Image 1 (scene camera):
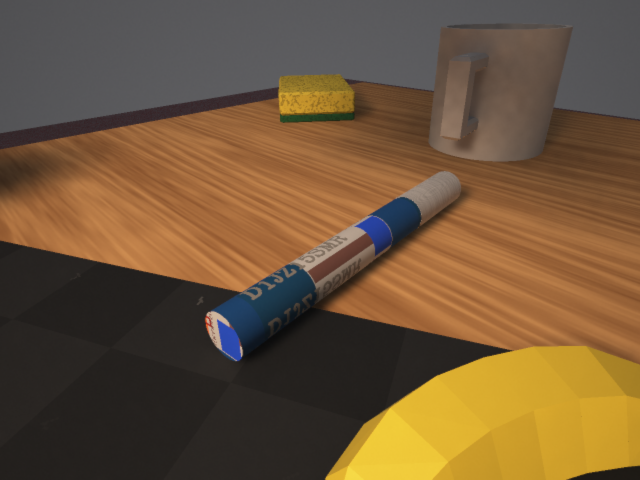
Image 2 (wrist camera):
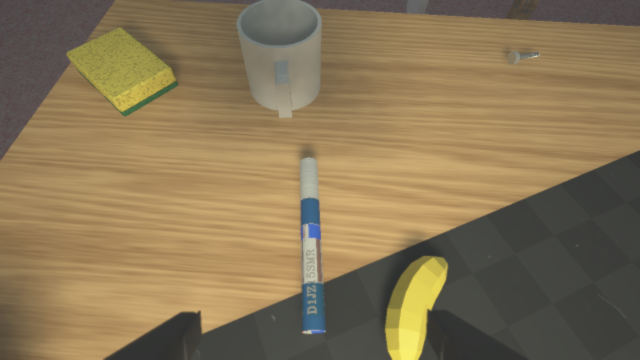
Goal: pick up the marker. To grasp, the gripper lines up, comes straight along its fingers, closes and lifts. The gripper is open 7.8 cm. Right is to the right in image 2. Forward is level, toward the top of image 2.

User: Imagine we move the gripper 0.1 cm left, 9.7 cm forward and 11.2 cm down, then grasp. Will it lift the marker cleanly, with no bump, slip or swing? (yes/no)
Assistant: no
